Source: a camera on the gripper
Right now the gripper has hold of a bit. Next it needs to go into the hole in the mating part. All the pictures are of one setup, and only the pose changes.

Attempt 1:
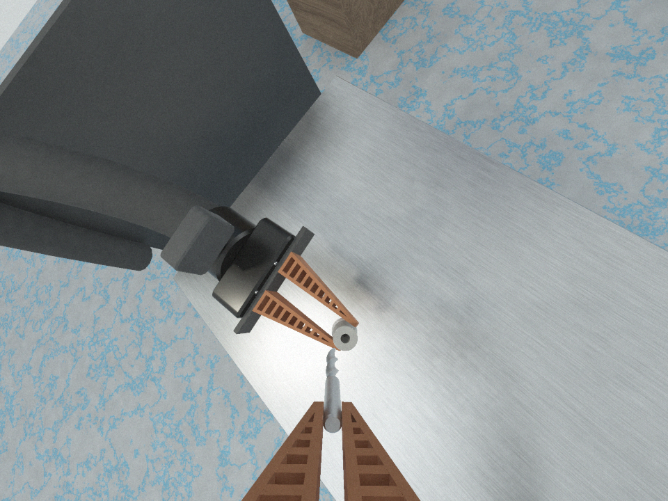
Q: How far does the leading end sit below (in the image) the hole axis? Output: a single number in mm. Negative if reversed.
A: -4.1
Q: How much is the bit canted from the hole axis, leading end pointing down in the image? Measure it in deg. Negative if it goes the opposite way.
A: 0
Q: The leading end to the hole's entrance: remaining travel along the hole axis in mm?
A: Can't tell exactly at this size: roughly 45 to 73 mm. A closer look would help.

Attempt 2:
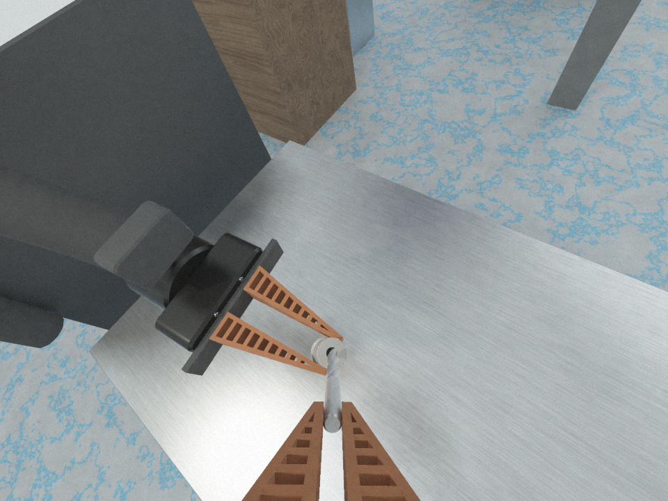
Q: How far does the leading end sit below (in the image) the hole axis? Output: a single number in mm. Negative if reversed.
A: 0.0
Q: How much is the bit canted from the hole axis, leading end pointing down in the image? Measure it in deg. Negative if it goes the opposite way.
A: -17
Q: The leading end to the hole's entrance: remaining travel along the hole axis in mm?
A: Can't tell exactly from nearly end-on: roughly 0 to 24 mm. A side view would help.

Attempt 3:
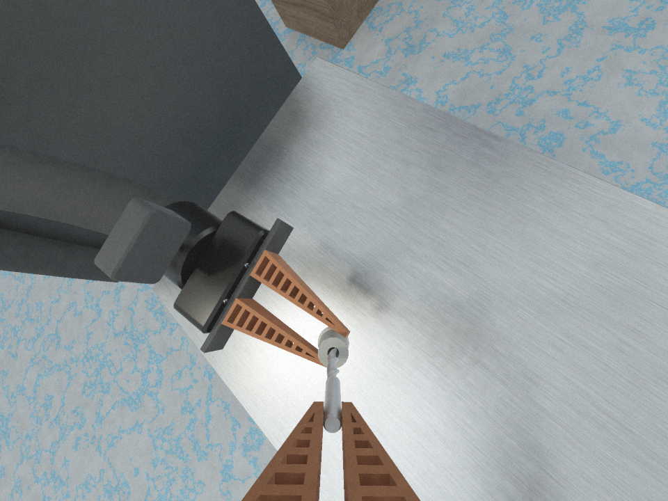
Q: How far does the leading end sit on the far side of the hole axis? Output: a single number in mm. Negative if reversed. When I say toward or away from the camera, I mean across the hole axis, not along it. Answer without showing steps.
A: 0.0
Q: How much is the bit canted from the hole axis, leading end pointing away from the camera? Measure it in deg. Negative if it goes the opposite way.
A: 0
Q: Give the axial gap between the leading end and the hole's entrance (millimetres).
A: 0.1

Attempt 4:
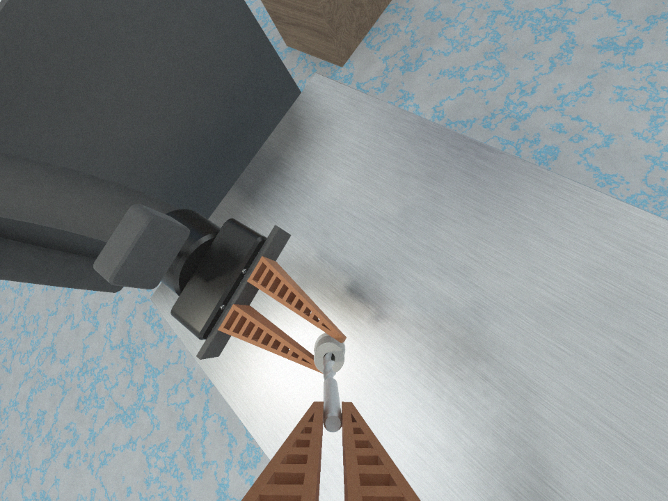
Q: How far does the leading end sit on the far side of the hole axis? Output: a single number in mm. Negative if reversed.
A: -1.1
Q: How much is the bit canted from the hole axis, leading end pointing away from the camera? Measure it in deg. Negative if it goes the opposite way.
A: -1
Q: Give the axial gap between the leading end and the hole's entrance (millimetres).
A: 0.2

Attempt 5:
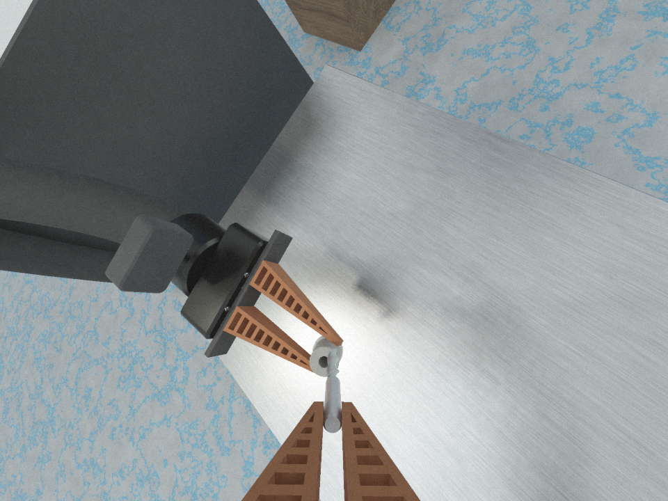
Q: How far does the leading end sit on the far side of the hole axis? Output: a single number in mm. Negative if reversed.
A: -10.2
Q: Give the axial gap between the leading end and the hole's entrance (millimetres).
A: 6.3

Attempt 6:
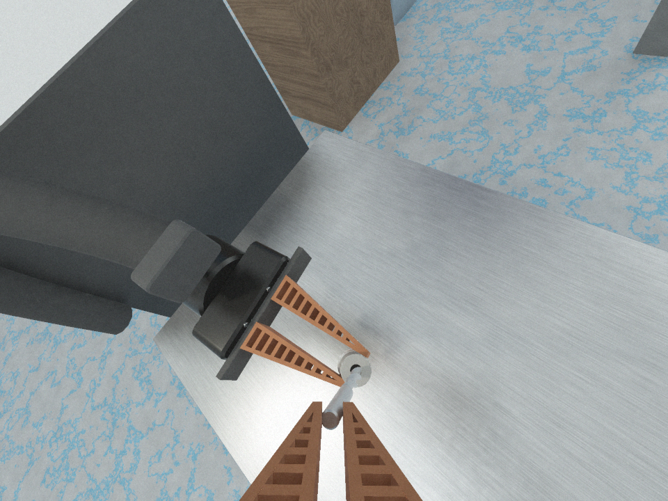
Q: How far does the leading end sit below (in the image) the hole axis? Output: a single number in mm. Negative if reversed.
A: 0.8
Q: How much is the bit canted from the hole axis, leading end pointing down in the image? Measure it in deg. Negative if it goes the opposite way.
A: -4
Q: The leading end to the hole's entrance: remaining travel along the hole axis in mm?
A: Can't tell exactly from nearly end-on: roughly 0 to 20 mm. A side view would help.
